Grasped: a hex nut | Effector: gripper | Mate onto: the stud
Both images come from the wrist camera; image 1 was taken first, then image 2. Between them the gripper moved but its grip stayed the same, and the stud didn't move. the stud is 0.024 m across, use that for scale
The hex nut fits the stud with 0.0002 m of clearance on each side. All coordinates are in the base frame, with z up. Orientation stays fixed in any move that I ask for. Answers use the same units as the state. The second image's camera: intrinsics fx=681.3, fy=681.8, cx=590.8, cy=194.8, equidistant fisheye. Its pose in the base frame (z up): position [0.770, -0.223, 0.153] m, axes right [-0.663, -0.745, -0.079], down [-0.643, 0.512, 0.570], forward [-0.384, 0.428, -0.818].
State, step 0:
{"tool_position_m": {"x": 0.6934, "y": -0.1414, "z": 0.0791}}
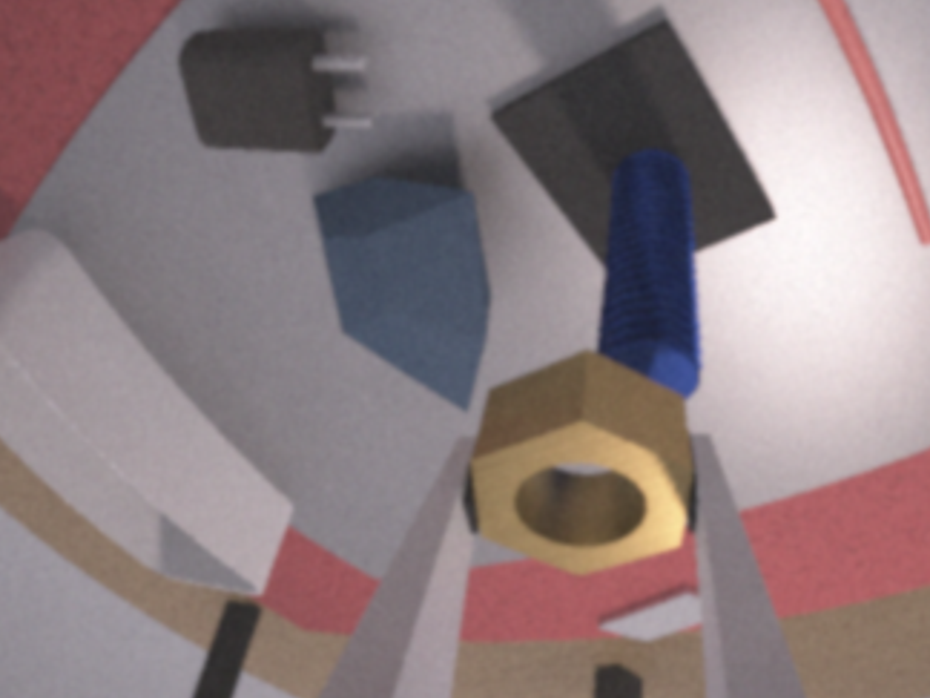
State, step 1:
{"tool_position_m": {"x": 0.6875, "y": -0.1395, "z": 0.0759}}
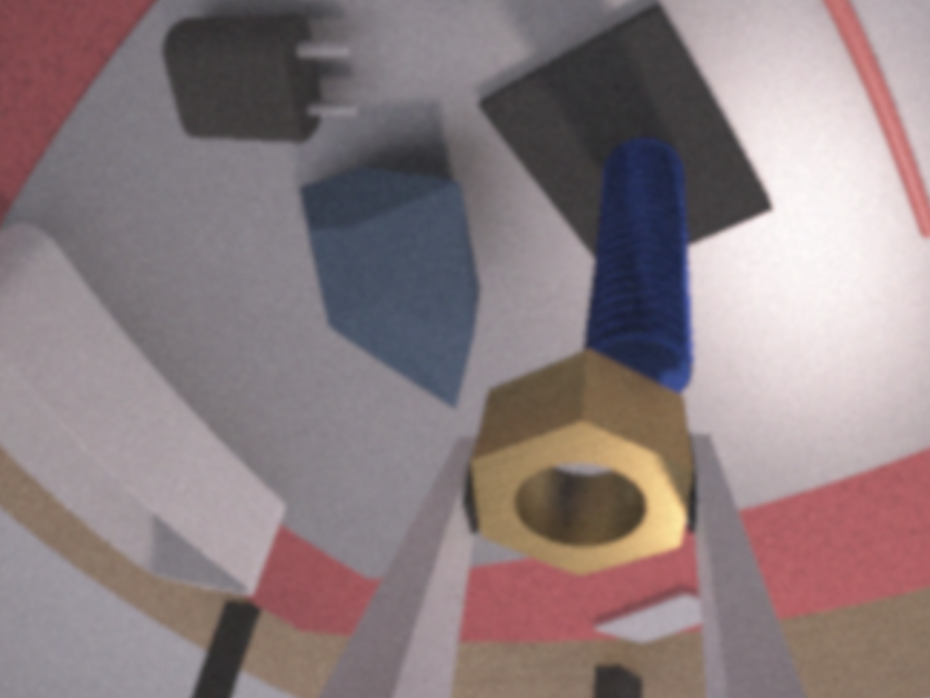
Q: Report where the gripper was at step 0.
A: {"x": 0.6934, "y": -0.1414, "z": 0.0791}
